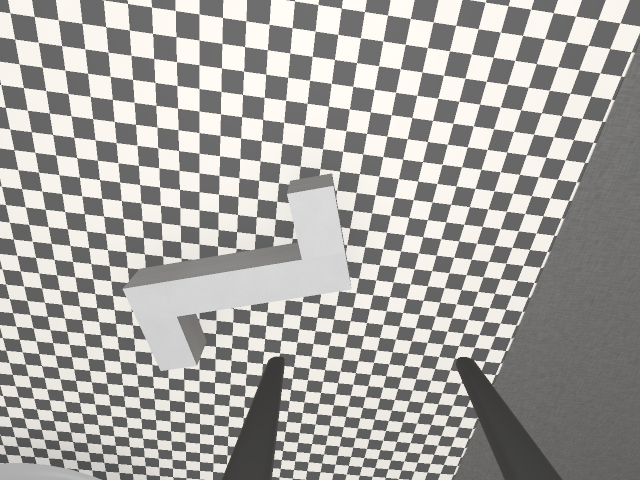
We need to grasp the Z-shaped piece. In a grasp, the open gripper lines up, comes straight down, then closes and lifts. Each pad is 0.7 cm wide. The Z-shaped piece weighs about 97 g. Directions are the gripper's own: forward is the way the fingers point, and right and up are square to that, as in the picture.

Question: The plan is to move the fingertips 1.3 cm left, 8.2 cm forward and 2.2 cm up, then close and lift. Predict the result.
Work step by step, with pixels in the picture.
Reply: Open fingertips: (272, 229) and (394, 229)
Their height above the table: 0.5 cm
Way in: clear.
The fingers overlap it by 1.8 cm from their tips.
Width at the pads: 2.3 cm
Once gripped, the pads press on it about 10° from head-on.
Weight: about 97 g
Center of mass: (240, 278), 5.6 cm horizontally from the middle of where it's gripped
The pads can hold that.
Answer: It's held firmly, and lifts cleanly.
